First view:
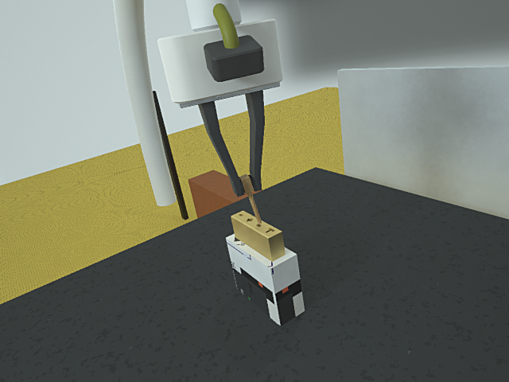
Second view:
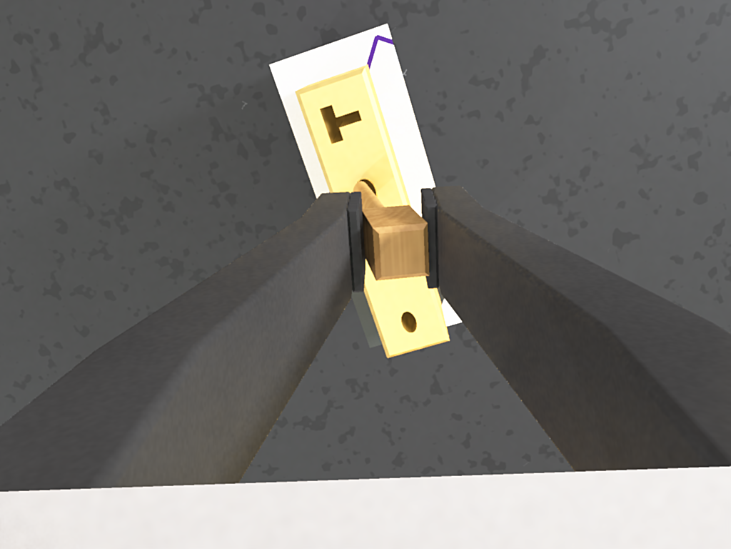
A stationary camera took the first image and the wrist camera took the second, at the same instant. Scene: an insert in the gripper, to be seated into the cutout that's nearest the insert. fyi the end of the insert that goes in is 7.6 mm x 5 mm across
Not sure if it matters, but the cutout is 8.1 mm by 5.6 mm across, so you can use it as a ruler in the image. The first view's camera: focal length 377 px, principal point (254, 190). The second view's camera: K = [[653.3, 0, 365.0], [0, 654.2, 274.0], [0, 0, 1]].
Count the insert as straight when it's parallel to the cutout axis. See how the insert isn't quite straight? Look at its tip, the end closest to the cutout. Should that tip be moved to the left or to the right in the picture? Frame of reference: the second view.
Right

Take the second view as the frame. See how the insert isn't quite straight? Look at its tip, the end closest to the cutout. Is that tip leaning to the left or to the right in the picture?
Left

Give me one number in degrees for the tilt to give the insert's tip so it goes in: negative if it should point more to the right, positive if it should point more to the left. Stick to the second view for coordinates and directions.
-9°

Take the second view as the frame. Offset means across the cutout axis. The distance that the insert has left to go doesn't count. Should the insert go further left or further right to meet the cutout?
right

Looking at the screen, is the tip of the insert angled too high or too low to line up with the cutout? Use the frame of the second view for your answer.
Too low

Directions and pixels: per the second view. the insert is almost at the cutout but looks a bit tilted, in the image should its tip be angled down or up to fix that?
its tip should be angled up.

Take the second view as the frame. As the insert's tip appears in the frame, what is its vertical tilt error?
Tip tilted down

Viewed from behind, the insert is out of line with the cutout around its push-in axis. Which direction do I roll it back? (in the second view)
Counterclockwise

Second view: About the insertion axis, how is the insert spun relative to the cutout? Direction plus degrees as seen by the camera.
CW 15°
